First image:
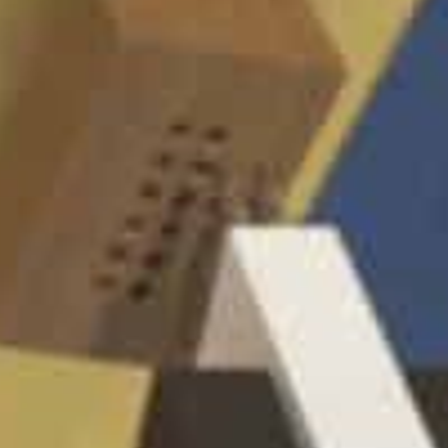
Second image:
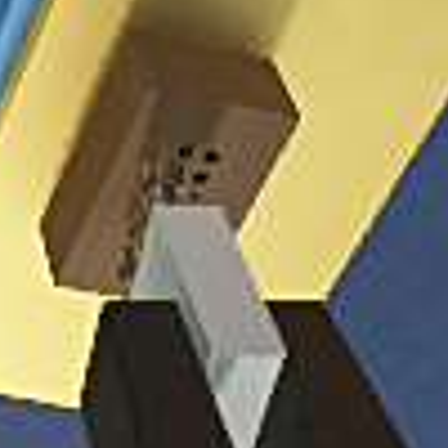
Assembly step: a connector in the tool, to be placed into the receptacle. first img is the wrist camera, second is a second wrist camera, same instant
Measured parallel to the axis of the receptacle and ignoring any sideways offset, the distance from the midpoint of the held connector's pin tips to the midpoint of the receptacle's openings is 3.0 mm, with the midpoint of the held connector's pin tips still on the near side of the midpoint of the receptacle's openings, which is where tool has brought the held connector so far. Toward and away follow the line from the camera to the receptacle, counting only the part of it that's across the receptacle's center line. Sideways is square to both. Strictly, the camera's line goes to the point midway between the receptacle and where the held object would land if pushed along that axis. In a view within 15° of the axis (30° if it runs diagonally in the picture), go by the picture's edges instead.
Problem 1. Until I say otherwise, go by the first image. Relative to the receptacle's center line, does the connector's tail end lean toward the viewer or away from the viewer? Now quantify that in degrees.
toward, 1 deg
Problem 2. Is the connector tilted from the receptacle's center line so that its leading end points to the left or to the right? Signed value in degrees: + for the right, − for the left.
2
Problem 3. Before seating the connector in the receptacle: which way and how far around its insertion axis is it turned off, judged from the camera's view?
counterclockwise 12°
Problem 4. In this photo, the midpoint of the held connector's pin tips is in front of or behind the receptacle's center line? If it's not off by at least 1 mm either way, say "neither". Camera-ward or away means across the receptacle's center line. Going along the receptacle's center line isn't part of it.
behind
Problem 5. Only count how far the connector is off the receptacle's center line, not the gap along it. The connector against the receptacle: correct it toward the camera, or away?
toward the camera
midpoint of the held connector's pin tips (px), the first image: (220, 249)
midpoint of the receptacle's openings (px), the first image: (158, 214)
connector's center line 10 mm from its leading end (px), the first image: (261, 353)
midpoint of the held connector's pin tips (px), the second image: (147, 219)
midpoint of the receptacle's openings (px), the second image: (172, 205)
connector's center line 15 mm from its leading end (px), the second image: (188, 322)
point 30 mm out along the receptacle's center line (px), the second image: (251, 421)
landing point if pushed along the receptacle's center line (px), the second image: (140, 200)
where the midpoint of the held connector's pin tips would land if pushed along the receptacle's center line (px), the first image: (207, 219)
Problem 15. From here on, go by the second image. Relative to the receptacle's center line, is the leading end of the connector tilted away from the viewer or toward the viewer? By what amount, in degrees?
toward, 1 deg
